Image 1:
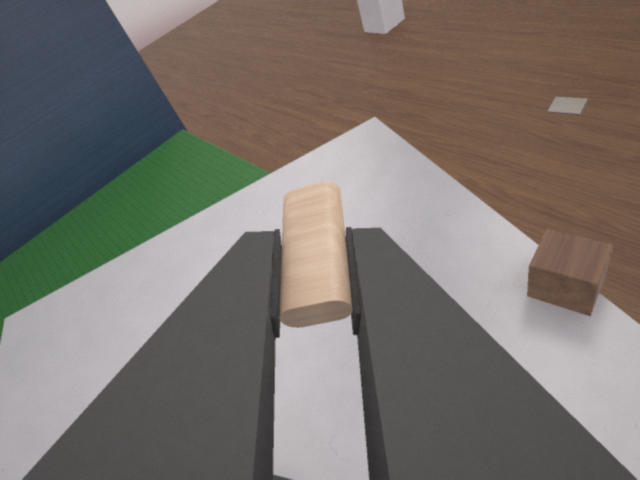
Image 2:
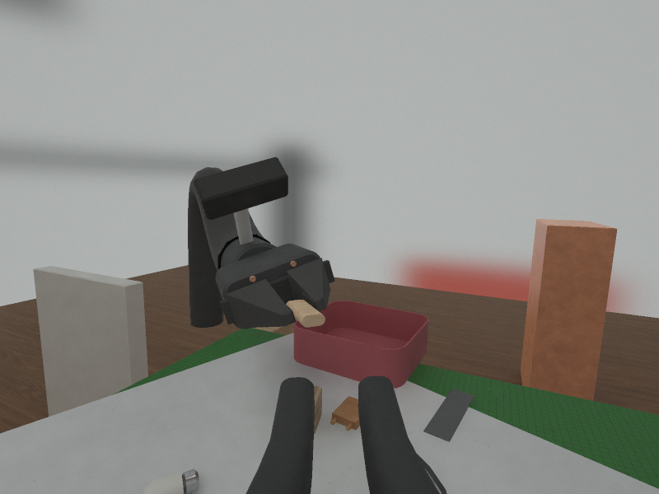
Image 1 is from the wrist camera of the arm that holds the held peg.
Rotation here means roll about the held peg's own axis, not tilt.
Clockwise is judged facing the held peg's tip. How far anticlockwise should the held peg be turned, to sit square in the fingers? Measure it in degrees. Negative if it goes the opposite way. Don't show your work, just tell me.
17
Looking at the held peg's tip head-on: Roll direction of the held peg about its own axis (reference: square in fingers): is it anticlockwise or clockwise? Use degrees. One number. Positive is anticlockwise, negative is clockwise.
-17
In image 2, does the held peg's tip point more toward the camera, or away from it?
Toward
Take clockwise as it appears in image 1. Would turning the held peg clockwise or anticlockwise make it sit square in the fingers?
Clockwise
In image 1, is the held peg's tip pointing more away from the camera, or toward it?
Away
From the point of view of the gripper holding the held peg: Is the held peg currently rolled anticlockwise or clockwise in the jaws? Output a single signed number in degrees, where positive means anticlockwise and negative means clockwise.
17
